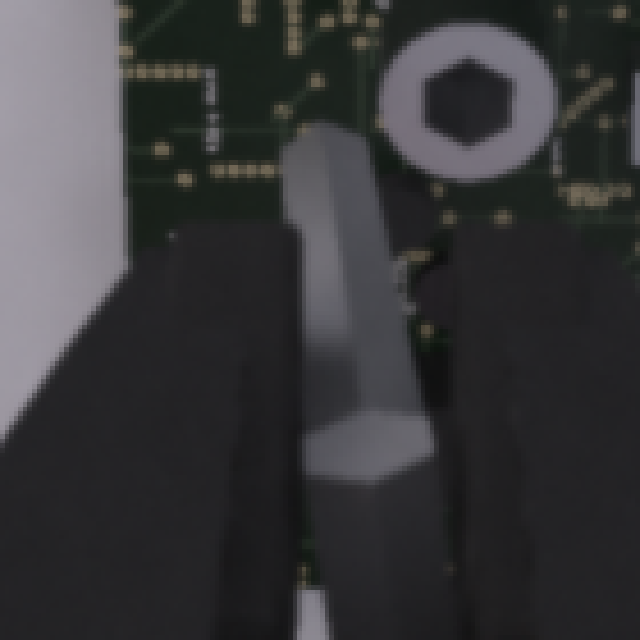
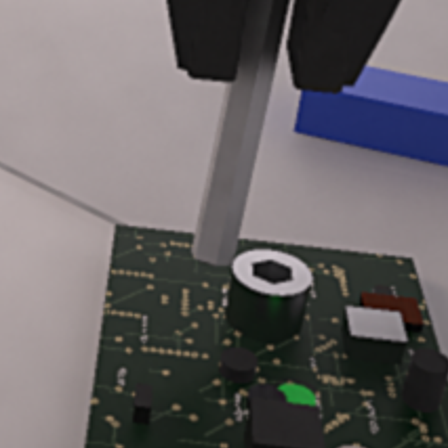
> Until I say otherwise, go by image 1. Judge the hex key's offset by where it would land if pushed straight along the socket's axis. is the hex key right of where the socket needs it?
no
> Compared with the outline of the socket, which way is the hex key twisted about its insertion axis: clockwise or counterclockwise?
It's twisted counterclockwise.
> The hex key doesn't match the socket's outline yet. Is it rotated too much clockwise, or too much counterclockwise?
It's rotated too much counterclockwise.
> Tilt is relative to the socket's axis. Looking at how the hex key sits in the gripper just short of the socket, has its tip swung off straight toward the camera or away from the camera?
Its tip has swung 14° away from the camera.
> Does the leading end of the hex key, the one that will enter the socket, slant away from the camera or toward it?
away
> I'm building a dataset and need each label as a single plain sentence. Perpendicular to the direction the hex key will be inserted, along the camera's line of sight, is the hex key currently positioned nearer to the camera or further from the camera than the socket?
It is positioned further from the camera.
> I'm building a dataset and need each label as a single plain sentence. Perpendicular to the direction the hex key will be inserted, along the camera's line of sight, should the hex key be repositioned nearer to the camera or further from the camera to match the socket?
It should be repositioned nearer to the camera.
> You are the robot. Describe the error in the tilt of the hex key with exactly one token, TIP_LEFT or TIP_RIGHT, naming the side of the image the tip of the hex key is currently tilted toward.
TIP_LEFT
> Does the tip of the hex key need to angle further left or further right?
Further right
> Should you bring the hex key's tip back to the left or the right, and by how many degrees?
The right, 5°
